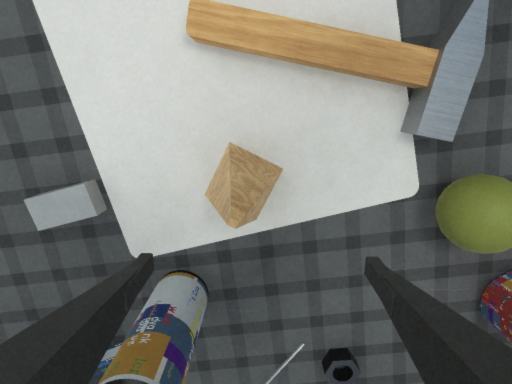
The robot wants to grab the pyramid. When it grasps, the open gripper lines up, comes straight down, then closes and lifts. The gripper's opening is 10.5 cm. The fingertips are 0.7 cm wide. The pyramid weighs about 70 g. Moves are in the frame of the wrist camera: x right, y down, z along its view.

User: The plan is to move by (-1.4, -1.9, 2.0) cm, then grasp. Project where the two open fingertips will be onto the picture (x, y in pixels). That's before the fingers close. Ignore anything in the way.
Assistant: (141, 220) and (327, 223)

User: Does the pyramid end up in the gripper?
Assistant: No.

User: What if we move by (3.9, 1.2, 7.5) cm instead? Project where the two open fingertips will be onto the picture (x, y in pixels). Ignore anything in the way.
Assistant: (240, 255) and (382, 257)

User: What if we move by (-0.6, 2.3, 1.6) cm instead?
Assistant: (152, 296) and (343, 299)
